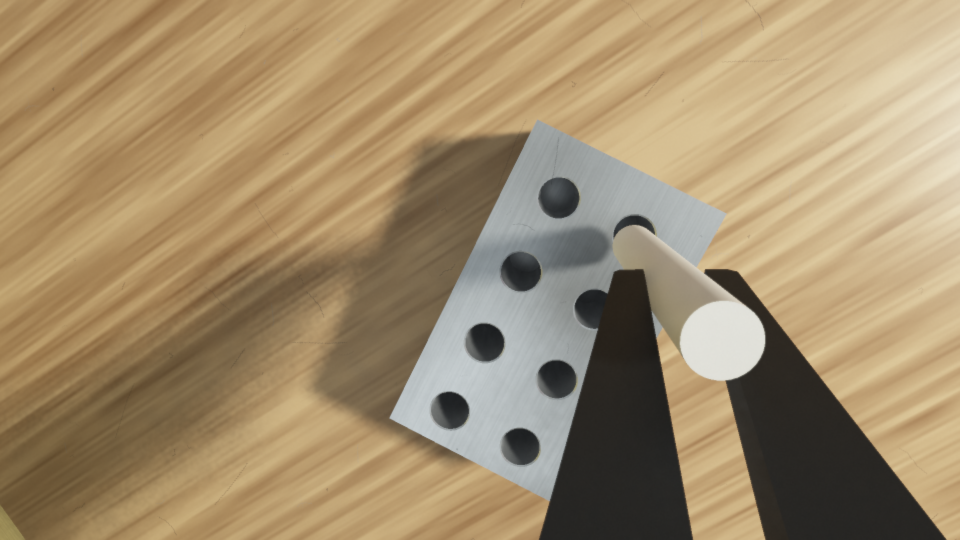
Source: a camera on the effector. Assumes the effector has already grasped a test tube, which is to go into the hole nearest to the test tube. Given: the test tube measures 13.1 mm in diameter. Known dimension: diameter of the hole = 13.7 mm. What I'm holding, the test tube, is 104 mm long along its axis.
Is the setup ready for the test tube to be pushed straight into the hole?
Not yet. Tilt the test tube's tail end 2 degrees up in the image, pivoting on its tip. Move the test tube 1.8 mm right and 1.8 mm up in the image. Then slide it straight in.

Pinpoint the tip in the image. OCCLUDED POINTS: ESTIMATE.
[633, 245]

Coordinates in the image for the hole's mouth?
[634, 235]

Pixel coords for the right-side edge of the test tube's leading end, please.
[652, 245]

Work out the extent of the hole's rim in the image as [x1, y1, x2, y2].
[613, 215, 655, 256]

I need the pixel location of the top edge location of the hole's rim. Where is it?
[634, 215]

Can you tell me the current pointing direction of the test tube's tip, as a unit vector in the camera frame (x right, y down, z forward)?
[0.09, -0.18, 0.98]

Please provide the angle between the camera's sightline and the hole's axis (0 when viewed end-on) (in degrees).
9 degrees

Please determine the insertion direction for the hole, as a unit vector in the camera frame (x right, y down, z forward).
[0.10, -0.14, 0.99]

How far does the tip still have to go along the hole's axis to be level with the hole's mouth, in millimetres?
Can't tell exactly from nearly end-on: probably 0 to 22 mm. A side view would help.

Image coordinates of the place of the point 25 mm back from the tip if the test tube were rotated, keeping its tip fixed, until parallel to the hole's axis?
[644, 254]

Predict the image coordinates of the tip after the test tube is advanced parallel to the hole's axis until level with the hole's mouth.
[628, 241]

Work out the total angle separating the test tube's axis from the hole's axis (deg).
3 degrees
